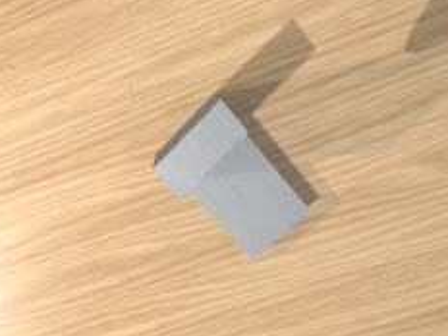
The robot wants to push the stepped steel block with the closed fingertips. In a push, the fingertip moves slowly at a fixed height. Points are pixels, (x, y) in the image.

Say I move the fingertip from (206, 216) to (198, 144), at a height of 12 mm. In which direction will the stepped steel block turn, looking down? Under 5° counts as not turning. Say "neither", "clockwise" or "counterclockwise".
clockwise

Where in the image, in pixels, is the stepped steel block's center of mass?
(217, 165)

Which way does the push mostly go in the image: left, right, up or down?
up
